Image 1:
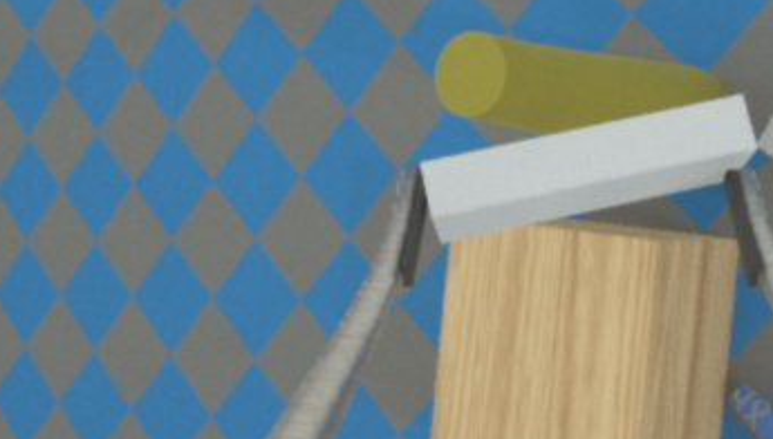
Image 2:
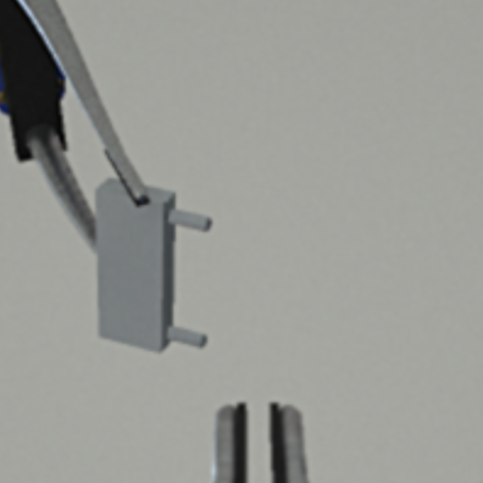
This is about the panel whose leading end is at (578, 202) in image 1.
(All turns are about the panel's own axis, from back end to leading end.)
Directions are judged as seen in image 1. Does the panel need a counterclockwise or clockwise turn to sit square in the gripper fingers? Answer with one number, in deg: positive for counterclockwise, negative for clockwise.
-13
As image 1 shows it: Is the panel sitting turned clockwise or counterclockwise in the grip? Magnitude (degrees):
13° counterclockwise
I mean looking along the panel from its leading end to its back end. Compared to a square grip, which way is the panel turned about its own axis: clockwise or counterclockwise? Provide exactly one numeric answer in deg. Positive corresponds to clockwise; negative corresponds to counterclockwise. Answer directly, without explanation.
13
